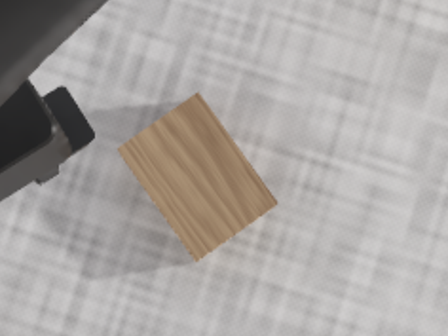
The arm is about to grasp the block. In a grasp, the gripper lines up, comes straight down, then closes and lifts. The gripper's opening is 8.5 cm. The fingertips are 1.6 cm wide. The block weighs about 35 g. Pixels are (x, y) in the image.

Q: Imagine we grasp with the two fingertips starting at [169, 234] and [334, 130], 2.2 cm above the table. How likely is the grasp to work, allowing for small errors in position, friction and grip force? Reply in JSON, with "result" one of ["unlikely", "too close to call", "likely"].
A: {"result": "too close to call"}
